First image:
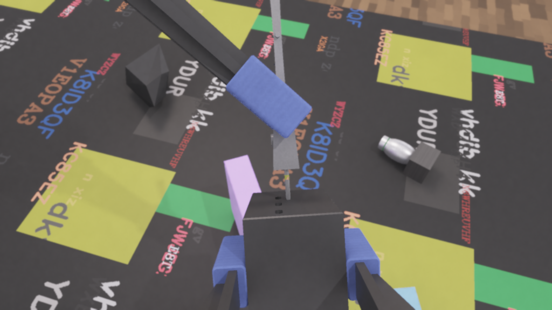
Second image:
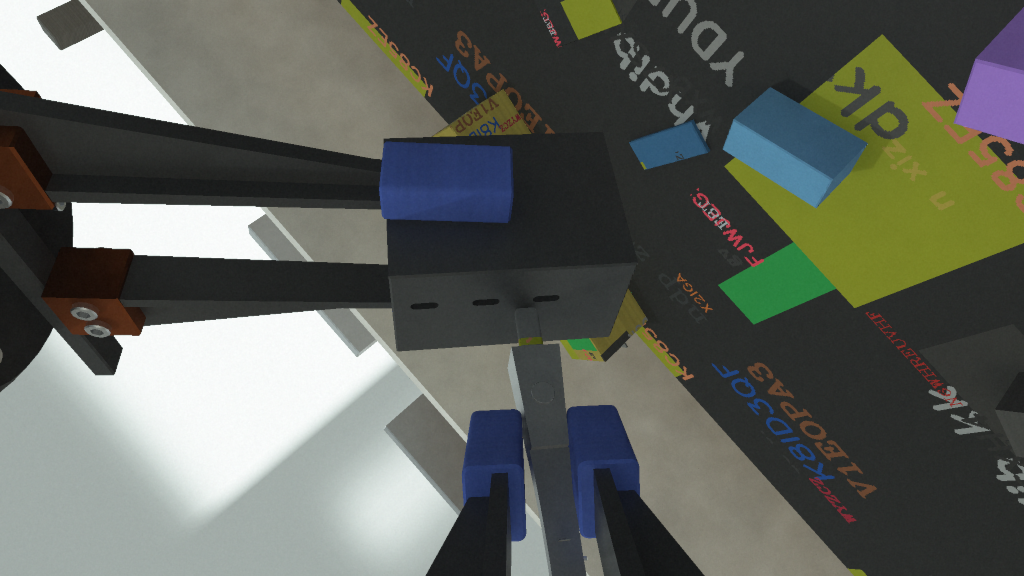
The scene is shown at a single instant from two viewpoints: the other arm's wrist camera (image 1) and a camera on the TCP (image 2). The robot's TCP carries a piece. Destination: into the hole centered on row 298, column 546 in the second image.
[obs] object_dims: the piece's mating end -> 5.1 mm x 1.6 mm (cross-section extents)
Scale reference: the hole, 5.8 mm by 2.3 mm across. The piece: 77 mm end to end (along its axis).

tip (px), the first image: (288,198)
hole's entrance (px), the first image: (278,198)
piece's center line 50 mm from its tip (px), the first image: (279,61)
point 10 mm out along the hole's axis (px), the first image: (276,171)
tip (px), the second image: (525,309)
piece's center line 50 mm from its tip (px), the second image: (563,549)
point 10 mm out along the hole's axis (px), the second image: (553,339)
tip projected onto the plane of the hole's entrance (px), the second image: (525,308)
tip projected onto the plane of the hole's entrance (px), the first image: (288,199)
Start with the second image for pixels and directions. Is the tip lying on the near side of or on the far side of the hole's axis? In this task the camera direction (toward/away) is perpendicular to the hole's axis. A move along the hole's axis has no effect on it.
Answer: far side
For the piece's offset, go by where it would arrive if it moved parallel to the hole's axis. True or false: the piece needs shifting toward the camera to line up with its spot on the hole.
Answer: True
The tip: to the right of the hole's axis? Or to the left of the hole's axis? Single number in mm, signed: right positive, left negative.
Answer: -4.7
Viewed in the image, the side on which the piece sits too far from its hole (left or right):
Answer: Left
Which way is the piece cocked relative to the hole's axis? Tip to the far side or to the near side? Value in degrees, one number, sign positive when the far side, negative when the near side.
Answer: 0
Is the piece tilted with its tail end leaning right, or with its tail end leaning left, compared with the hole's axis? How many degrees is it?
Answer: 0°
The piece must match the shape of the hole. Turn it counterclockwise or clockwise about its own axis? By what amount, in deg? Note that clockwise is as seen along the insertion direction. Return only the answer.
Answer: counterclockwise, 1°
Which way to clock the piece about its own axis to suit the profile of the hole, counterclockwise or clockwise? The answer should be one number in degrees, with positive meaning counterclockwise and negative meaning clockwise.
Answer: 1
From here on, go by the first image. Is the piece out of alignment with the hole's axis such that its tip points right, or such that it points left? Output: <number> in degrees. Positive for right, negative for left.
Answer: 0
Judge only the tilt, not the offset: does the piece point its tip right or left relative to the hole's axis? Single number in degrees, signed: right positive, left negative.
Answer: 0
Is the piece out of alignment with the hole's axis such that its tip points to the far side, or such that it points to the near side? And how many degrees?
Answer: 0°
